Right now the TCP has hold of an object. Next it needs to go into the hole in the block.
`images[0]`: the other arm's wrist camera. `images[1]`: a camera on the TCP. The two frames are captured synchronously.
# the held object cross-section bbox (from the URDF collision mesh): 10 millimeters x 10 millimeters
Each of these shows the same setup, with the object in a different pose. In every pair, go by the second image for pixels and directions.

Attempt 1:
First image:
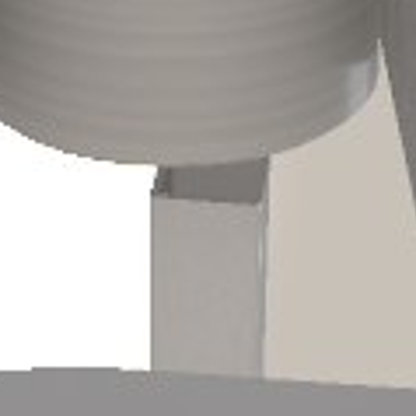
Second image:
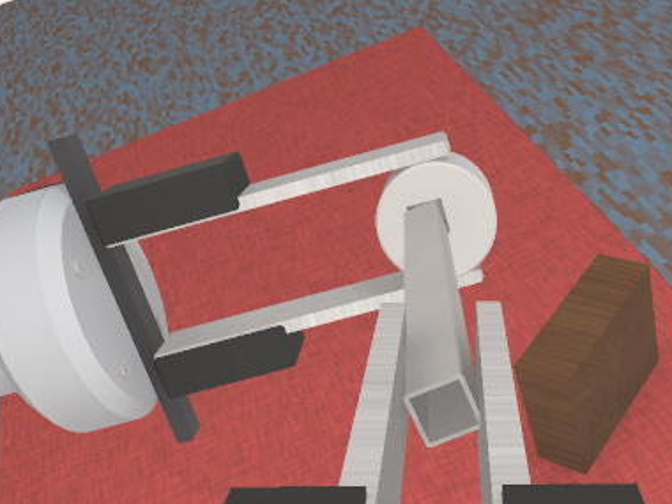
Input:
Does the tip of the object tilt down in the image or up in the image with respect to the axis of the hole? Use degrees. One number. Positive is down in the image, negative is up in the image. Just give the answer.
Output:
0

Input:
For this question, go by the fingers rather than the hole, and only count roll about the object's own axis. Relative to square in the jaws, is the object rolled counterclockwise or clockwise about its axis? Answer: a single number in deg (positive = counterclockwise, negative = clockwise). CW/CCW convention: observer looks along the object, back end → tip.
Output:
22

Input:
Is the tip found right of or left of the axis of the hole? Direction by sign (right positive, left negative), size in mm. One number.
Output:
-1
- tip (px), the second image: (425, 222)
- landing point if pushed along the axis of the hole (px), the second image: (426, 214)

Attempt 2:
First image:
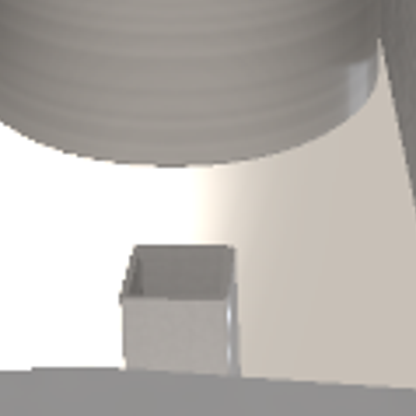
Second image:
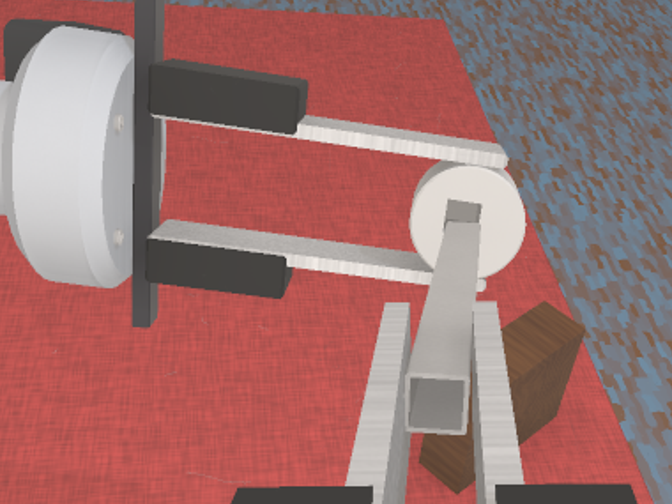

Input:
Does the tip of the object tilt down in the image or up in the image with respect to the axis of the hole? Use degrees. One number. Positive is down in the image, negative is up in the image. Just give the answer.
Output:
3

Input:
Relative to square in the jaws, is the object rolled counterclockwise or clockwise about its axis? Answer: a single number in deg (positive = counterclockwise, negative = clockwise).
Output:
-4

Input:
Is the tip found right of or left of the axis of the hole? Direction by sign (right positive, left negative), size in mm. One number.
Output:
0
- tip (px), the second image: (462, 239)
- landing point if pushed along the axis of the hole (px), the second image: (462, 223)
